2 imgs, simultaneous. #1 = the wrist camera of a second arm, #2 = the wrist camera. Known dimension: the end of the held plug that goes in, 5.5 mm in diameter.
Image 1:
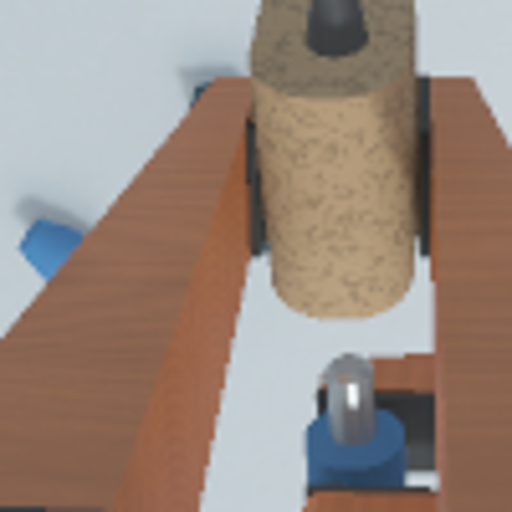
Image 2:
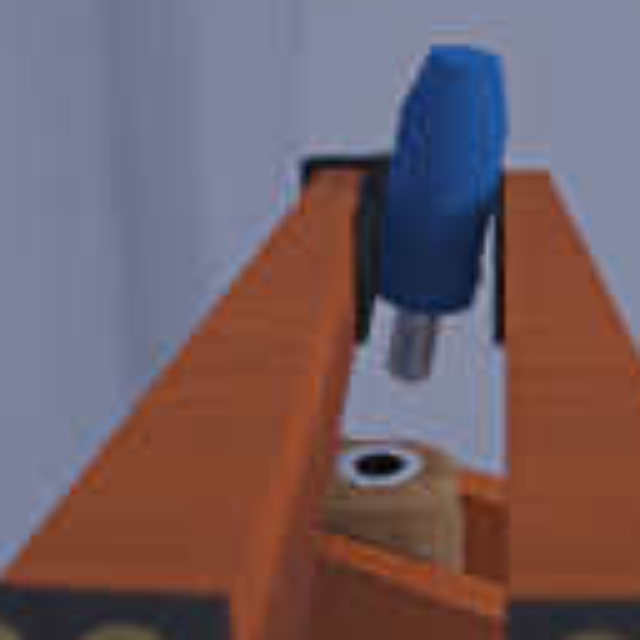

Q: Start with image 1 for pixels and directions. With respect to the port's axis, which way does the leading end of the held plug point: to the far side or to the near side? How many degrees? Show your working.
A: Leading end at (348, 363)
10 mm back along its center line: (353, 430)
If it were straight, that would be at (352, 419)
The difference has a component of 11.9 px to the near side
At about 6.37 px/mm, that's 11.9 / 6.37 = 1.9 mm
Its back end leans asin(1.9 / 10) = 11° that way, so its leading end points to the far side
=> Far side, 11°
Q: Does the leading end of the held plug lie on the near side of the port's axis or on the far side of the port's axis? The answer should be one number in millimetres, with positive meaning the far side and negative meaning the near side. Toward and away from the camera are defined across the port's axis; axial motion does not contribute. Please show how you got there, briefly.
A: Image 1: leading end at (348, 363), port at (350, 269)
Image 2: leading end at (407, 375), port at (379, 465)
Let g be the gap along the axis, d the offset away from image 1's camera, and s the offset to the right in image 1
s ≈ -1.0 mm
In image 1 it looks 10.9 mm out along the axis: 0.72 g - 0.7 d = 10.9
In image 2 it looks 3.7 mm across the axis (right is positive): -0.98 d - 0.22 s = 3.7
Solving: g = 11.7 mm, d = -3.6 mm
=> -3.6
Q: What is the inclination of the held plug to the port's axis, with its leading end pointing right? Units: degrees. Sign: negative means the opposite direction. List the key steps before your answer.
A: Leading end at (348, 363)
10 mm back along its center line: (353, 430)
If it were straight, that would be at (352, 419)
The difference has a component of 0.7 px right
At about 8.38 px/mm, that's 0.7 / 8.38 = 0.1 mm
Its back end leans asin(0.1 / 10) = 1° that way, so its leading end points left
=> -1
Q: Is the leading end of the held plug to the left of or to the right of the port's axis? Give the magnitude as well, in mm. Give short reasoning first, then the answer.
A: Leading end at (348, 363), port at (350, 269)
Gap along the axis ≈ 11.8 mm
Pushed straight in, it lands at (343, 292)
Its miss has a component of 8.6 px left
Scale that way ≈ 9.02 px/mm
Offset = 8.6 / 9.02 = 1.0 mm
=> Left, 1.0 mm
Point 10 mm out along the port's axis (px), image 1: (354, 330)
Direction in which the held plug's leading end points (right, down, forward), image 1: [-0.04, -0.90, -0.43]
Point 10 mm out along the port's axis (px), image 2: (376, 391)
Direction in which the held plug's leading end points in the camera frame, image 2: [-0.19, 0.93, 0.33]
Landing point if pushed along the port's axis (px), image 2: (409, 463)
